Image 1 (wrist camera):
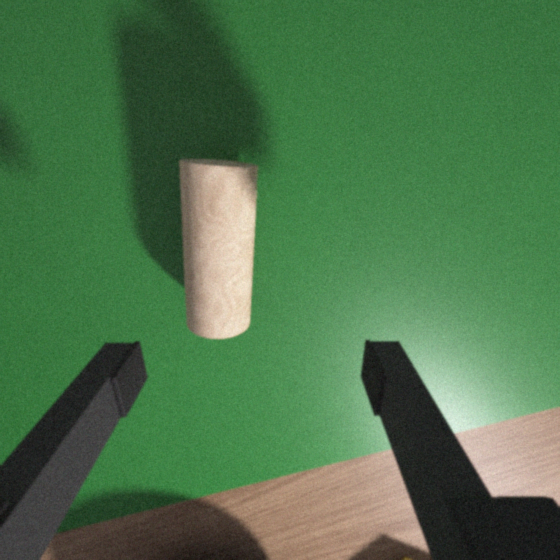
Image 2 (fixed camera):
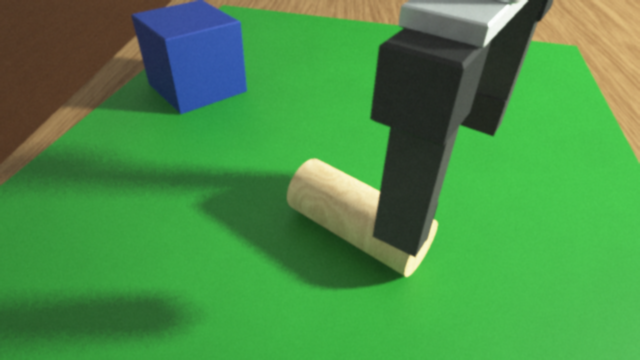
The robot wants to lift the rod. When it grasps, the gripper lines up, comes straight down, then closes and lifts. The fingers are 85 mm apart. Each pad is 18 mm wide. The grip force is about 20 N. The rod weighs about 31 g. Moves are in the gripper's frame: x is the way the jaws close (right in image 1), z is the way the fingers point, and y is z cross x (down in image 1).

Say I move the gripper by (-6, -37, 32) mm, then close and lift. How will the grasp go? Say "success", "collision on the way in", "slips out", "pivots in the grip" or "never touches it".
success
